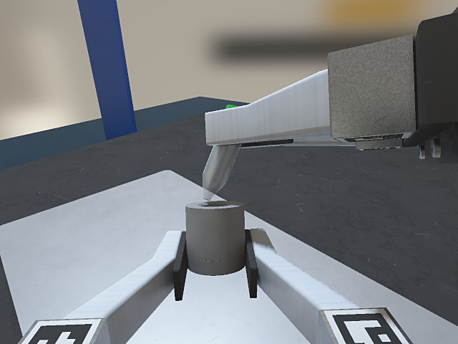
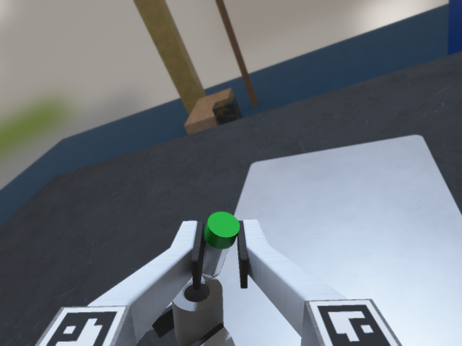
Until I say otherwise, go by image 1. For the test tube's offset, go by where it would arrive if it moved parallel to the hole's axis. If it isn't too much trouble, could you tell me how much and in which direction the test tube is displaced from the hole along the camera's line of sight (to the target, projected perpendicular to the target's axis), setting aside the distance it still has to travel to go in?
6.9 mm away from the camera
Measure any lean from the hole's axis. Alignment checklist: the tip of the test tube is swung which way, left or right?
left
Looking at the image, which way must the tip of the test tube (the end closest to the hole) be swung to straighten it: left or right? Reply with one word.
right
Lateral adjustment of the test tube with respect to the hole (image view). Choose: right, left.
Right
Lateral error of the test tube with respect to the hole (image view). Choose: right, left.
Left
